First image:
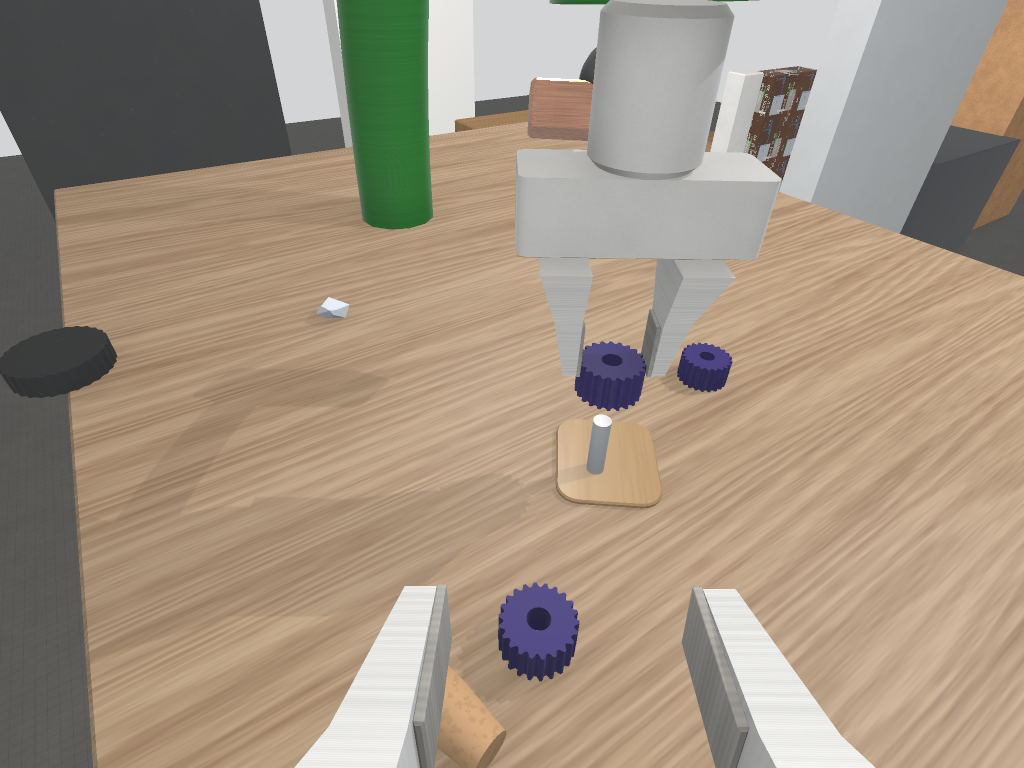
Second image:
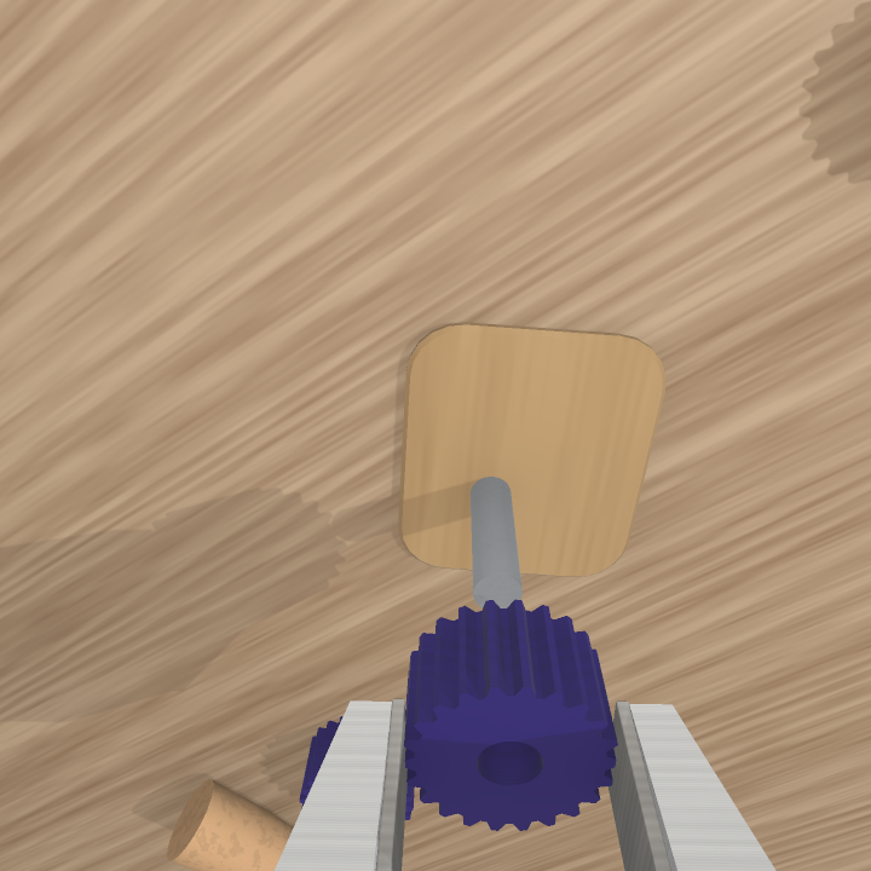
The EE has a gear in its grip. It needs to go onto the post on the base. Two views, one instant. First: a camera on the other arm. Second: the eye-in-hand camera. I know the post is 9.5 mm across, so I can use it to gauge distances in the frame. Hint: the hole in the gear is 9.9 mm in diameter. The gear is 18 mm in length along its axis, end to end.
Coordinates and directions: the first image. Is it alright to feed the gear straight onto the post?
Yes. It's lined up and straight, so guide it straight on.
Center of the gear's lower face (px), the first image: [607, 389]
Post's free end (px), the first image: [602, 420]
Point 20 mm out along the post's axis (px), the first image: [607, 389]
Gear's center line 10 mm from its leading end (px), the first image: [610, 373]
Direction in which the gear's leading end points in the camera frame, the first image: [-0.02, 0.79, 0.61]
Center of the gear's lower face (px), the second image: [503, 672]
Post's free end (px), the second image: [497, 593]
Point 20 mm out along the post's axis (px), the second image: [503, 673]
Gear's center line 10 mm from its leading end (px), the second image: [506, 720]
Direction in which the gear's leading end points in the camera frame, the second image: [0.03, -0.48, 0.88]
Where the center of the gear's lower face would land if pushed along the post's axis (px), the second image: [497, 593]
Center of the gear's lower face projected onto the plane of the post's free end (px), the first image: [602, 420]
